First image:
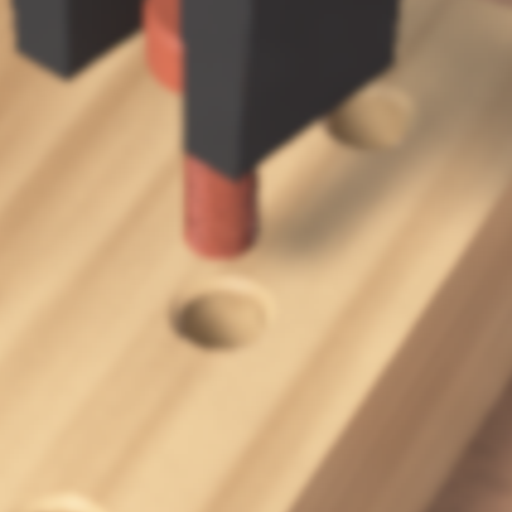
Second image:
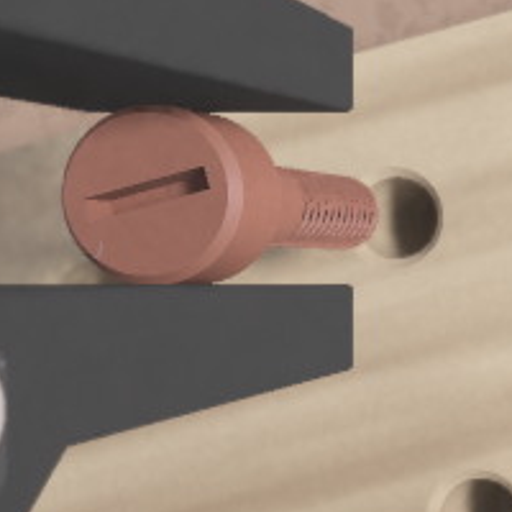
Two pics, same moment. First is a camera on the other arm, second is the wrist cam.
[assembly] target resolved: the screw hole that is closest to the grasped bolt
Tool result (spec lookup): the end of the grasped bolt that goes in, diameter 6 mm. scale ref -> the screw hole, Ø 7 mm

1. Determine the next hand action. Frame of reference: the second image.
It's lined up and straight, so slide it straight in.
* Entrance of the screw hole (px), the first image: (222, 312)
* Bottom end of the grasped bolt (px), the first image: (221, 237)
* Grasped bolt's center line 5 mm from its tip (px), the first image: (221, 190)
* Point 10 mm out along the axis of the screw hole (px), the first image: (222, 220)
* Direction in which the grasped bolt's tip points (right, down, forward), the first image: [-0.08, 0.79, 0.60]
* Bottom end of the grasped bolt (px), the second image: (343, 213)
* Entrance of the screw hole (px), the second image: (392, 217)
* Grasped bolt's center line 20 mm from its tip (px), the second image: (185, 197)
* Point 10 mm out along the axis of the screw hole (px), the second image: (331, 211)
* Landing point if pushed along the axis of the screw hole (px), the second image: (392, 217)
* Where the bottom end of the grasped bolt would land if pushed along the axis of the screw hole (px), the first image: (221, 312)
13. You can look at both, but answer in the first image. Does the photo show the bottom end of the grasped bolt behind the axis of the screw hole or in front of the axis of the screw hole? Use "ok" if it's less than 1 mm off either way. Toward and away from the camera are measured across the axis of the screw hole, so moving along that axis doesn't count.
ok
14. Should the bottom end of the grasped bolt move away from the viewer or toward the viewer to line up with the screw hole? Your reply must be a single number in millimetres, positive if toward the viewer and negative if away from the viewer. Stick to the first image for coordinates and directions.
0.0
